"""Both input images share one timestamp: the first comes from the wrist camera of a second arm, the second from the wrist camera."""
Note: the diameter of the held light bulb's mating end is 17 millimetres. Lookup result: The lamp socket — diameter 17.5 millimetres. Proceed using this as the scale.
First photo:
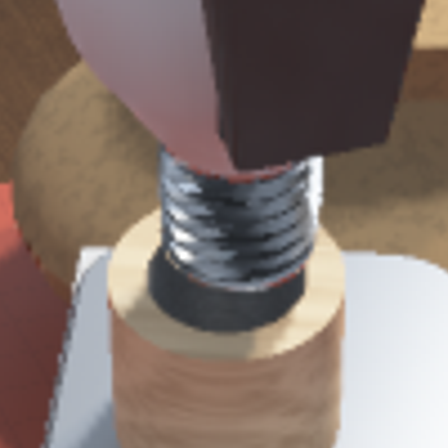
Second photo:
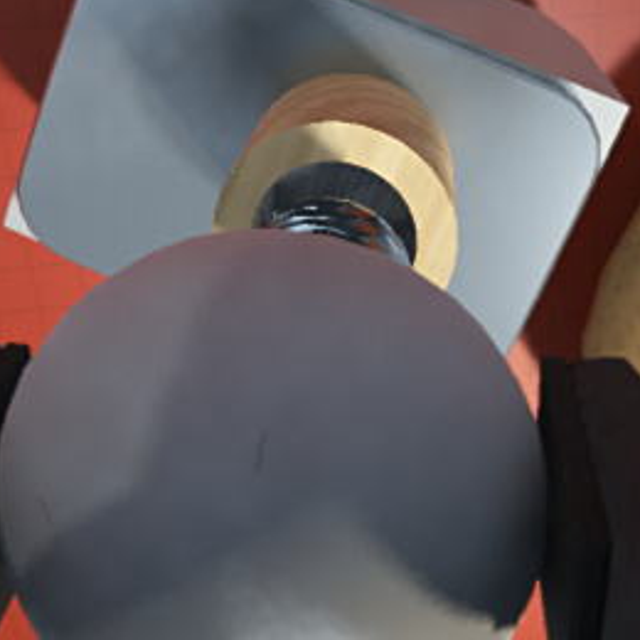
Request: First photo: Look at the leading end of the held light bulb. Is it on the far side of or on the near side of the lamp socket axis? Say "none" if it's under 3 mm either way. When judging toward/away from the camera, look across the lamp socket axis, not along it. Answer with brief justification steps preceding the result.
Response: The first photo: leading end at (239, 239), lamp socket at (226, 275)
The second photo: leading end at (327, 272), lamp socket at (333, 240)
Let g be the gap along the axis, d the offset away from the first photo's camera, and s the offset to the right in the first photo
s ≈ 1.4 mm
In the first photo it looks 3.8 mm out along the axis: 0.72 g + 0.7 d = 3.8
In the second photo it looks 0.1 mm across the axis (right is positive): 1.0 d - 0.06 s = 0.1
Solving: g = 5.1 mm, d = 0.2 mm
So: none
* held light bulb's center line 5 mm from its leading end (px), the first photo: (239, 205)
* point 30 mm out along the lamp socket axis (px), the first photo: (225, 61)
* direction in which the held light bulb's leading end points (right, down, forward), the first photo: [-0.03, 0.68, 0.73]
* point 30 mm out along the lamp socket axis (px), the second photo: (301, 382)
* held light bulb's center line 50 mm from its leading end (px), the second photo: (244, 609)
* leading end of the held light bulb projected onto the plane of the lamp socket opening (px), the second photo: (331, 252)
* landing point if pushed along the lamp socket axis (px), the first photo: (239, 274)
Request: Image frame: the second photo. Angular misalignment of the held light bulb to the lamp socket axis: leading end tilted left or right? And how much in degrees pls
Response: 0°
